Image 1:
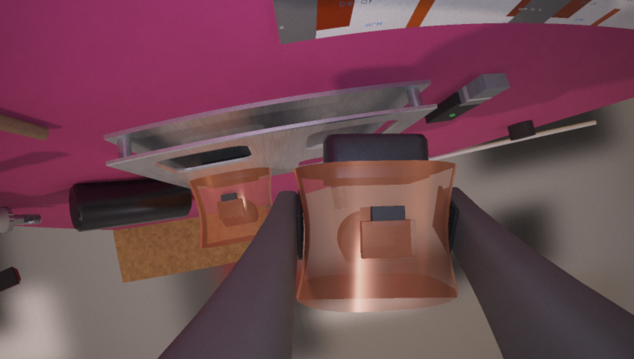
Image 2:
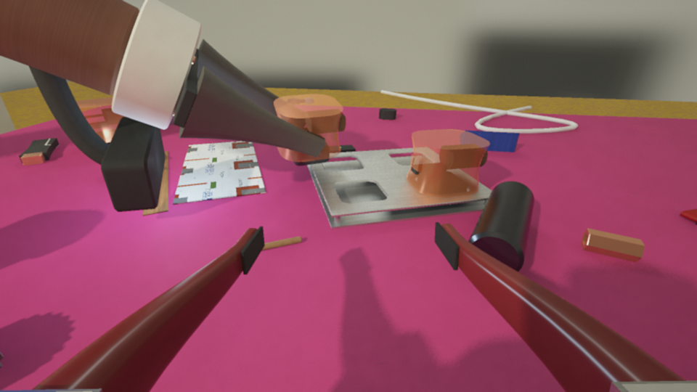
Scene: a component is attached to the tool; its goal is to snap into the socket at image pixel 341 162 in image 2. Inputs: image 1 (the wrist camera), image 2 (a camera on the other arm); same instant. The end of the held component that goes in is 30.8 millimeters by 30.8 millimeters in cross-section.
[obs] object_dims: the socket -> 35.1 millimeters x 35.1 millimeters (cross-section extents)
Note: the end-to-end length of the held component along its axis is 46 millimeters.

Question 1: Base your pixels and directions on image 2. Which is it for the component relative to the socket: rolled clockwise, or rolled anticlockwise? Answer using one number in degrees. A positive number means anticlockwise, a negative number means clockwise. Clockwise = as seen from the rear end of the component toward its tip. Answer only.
7
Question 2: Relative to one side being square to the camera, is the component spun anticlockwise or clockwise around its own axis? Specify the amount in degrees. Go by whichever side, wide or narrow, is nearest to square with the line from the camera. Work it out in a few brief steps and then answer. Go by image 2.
Across its tip, its midline runs from (292, 158) to (324, 153)
Square to the camera, that would run from (291, 155) to (325, 156)
So it's rolled about 15° anticlockwise
Answer: 15 degrees anticlockwise
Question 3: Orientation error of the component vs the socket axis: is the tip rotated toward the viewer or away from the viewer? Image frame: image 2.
Away
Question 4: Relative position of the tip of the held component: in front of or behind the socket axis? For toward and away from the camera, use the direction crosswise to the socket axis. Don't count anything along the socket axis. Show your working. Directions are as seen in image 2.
Image 2: tip at (308, 155), socket at (341, 162)
Image 1: tip at (370, 143), socket at (349, 135)
Let g be the gap along the axis, d the offset away from image 2's camera, and s the offset to the right in image 2
s ≈ -29.9 mm
In image 2 it looks 5.4 mm out along the axis: 0.93 g + 0.37 d + 0.02 s = 5.4
In image 1 it looks 6.2 mm across the axis (right is positive): 0.91 d - 0.41 s = 6.2
Solving: g = 9.1 mm, d = -6.7 mm
Answer: In front
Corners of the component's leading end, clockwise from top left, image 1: (325, 134), (427, 133), (404, 150), (324, 151)
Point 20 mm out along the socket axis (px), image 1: (359, 183)
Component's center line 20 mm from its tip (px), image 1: (372, 205)
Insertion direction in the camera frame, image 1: [-0.19, -0.98, 0.07]
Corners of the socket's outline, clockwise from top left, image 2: (319, 157), (354, 154), (365, 168), (326, 171)
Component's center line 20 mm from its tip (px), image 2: (308, 135)
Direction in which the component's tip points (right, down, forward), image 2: [-0.06, 0.81, 0.59]
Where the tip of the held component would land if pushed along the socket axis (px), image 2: (308, 165)
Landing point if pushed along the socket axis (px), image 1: (364, 116)
